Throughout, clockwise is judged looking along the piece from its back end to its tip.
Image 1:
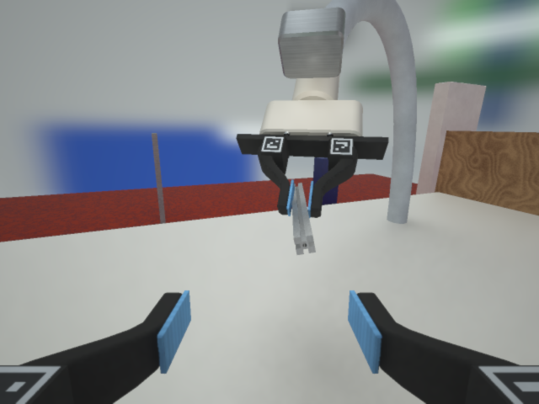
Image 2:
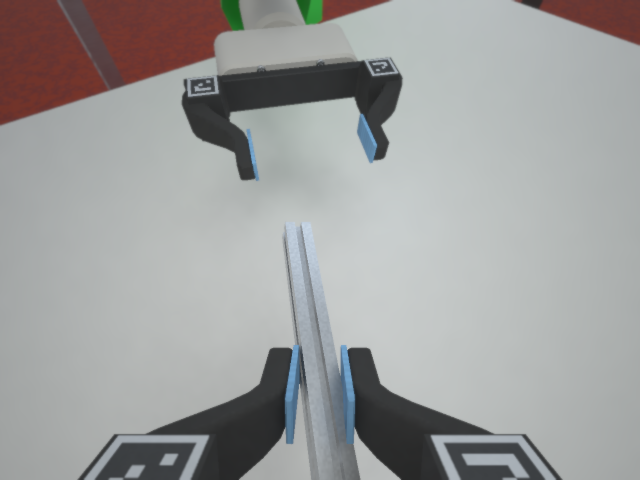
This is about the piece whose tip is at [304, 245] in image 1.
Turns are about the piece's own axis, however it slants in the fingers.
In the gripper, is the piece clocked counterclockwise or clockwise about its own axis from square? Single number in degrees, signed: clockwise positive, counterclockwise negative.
13
